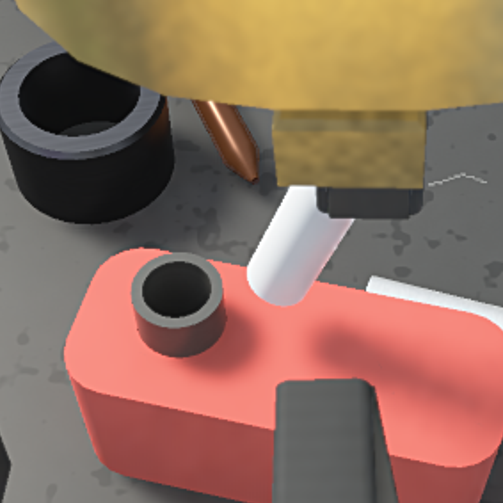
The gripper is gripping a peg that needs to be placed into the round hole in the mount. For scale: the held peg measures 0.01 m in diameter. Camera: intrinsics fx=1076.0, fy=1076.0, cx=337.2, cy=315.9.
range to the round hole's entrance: 16.9 cm
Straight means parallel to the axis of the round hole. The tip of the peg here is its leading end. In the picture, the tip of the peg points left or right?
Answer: left
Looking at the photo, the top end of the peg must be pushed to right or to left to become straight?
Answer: left
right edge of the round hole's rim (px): (211, 286)
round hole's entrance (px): (176, 289)
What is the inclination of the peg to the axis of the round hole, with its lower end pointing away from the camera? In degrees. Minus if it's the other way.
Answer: 3
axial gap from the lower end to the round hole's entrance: 1.4 mm
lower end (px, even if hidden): (275, 282)
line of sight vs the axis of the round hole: 35 deg
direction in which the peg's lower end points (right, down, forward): [-0.36, 0.50, 0.79]
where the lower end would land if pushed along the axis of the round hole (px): (276, 287)
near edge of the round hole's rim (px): (178, 317)
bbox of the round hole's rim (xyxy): [142, 261, 211, 317]
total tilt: 19 deg
